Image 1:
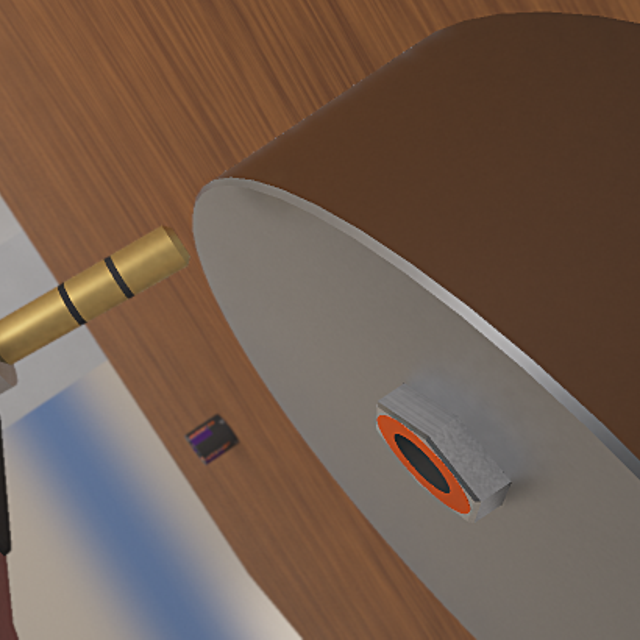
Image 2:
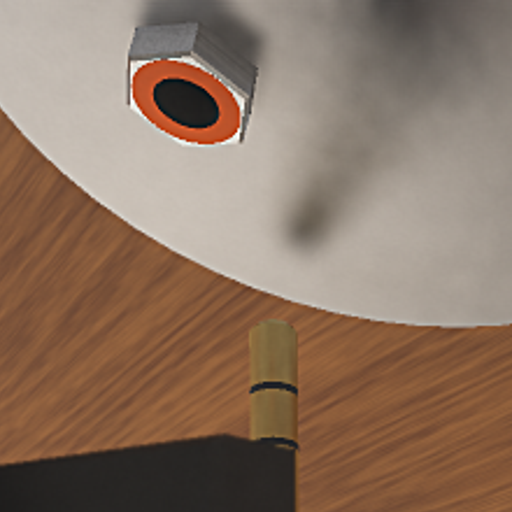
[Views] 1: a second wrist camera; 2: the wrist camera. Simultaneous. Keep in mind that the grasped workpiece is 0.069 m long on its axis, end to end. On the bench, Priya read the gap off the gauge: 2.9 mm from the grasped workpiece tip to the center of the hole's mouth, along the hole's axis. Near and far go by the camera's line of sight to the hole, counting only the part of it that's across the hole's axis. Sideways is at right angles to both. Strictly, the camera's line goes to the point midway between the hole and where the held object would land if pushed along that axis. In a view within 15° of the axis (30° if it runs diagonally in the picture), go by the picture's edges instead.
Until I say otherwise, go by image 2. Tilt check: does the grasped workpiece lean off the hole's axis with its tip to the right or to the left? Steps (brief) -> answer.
Tip at x=273, y=326
10 mm back along its center line: x=273, y=398
If it were straight, that would be at x=257, y=392
The difference has a component of 17.9 px to the right
At about 7.72 px/mm, that's 17.9 / 7.72 = 2.3 mm
Its tail end leans asin(2.3 / 10) = 13° that way, so its tip points to the left
=> left
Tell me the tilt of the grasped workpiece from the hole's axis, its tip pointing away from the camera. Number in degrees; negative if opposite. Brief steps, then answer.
Tip at x=273, y=326
10 mm back along its center line: x=273, y=398
If it were straight, that would be at x=257, y=392
The difference has a component of 2.2 px further from the camera
At about 3.57 px/mm, that's 2.2 / 3.57 = 0.6 mm
Its tail end leans asin(0.6 / 10) = 3° that way, so its tip points nearer to the camera
=> -3
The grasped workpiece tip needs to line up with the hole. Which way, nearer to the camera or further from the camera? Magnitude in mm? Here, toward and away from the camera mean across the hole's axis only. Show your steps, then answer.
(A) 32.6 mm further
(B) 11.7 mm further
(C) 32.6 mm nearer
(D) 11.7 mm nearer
Image 2: tip at x=273, y=326, hole at x=186, y=103
Image 1: tip at x=181, y=241, hole at x=421, y=462
Let g be the gap along the axis, d the offset away from image 2's camera, and s the offset to the right in image 2
s ≈ 16.1 mm
In image 2 it looks 21.4 mm out along the axis: 0.79 g + 0.61 d - 0.04 s = 21.4
In image 1 it looks -36.1 mm across the axis (down is positive): -0.93 d - 0.36 s = -36.1
Solving: g = 2.7 mm, d = 32.6 mm
=> C
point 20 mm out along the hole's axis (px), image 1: x=267, y=566
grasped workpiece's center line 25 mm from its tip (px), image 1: x=24, y=331
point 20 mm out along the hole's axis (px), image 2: x=140, y=265
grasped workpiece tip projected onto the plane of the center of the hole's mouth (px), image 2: x=278, y=307
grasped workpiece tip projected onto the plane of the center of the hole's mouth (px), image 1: x=198, y=230
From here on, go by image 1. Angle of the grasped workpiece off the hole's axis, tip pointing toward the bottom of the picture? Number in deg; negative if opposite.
6
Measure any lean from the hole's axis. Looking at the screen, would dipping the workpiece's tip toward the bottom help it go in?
No
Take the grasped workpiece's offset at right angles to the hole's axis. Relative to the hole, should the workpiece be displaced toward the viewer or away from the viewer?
Toward the viewer
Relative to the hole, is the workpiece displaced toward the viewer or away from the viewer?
Away from the viewer
